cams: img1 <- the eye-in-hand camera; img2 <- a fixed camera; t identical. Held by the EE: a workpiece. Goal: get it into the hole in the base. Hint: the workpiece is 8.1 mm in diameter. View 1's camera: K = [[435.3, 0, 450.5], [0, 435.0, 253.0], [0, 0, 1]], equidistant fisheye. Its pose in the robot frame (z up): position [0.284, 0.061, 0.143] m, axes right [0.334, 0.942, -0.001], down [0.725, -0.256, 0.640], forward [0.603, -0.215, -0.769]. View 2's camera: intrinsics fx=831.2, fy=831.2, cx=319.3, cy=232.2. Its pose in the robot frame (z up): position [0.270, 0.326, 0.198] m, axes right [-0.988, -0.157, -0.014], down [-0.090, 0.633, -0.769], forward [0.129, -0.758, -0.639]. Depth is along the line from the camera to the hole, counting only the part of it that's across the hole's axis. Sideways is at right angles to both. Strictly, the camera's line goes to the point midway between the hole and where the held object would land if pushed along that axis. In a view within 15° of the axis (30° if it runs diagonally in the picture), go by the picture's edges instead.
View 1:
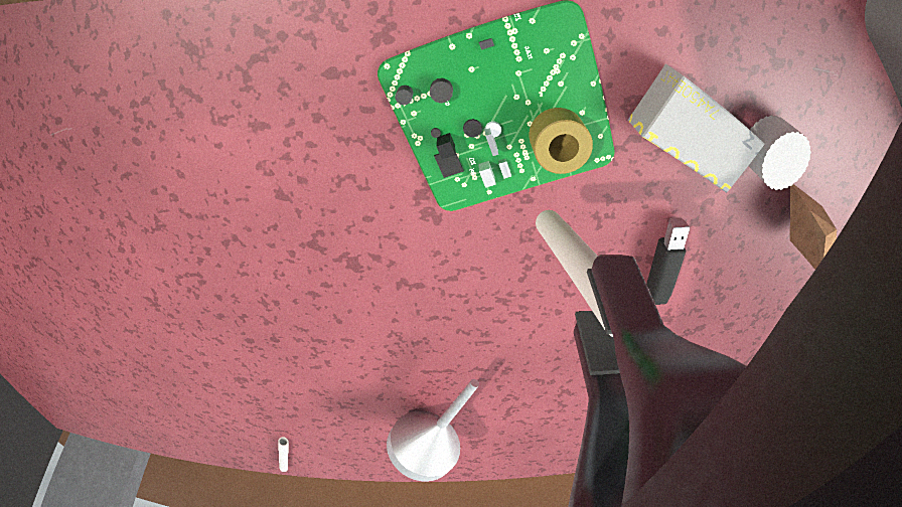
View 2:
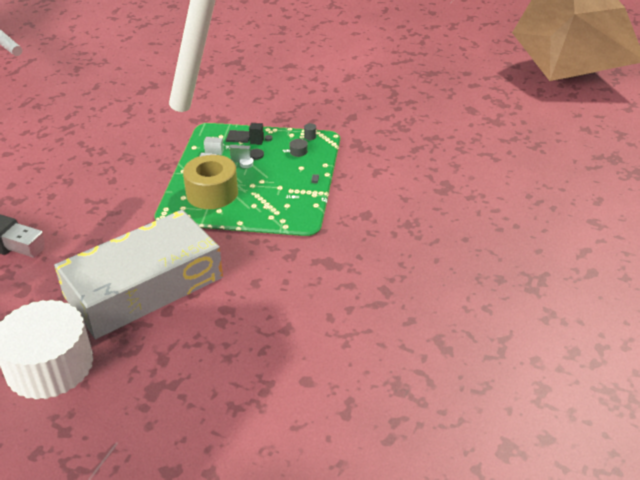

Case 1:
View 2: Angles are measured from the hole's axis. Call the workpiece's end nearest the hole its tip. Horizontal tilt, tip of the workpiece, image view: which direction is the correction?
Right
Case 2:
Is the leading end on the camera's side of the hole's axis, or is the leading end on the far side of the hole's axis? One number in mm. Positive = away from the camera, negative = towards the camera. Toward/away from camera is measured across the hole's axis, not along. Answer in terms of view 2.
15.7
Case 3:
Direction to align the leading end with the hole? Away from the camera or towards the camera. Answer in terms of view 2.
Towards
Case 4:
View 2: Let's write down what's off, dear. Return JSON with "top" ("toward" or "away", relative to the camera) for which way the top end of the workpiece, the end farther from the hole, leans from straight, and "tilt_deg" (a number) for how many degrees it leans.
{"top": "toward", "tilt_deg": 14}
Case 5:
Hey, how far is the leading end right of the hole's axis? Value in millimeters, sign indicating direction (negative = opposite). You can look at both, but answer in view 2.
-7.9
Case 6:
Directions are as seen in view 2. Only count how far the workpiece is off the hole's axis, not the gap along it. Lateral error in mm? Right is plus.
-7.9 mm
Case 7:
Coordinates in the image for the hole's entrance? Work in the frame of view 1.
(564, 148)
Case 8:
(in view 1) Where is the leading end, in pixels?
(548, 222)
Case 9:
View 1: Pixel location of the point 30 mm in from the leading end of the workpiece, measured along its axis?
(574, 255)
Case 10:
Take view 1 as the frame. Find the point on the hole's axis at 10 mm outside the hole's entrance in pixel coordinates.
(570, 162)
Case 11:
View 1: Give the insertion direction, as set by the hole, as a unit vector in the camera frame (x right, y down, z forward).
[0.00, -0.64, 0.77]
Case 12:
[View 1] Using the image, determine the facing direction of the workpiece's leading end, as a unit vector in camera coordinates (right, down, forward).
[-0.01, -0.33, 0.94]
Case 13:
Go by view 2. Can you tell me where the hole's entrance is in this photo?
(209, 168)
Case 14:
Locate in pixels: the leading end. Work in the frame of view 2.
(180, 104)
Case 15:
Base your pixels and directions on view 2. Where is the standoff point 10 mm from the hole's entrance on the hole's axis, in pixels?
(206, 147)
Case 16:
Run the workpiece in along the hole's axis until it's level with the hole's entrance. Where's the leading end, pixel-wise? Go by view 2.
(186, 148)
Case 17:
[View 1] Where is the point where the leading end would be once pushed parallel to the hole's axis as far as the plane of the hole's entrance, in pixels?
(537, 188)
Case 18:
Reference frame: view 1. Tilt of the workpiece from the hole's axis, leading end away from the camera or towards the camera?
Away
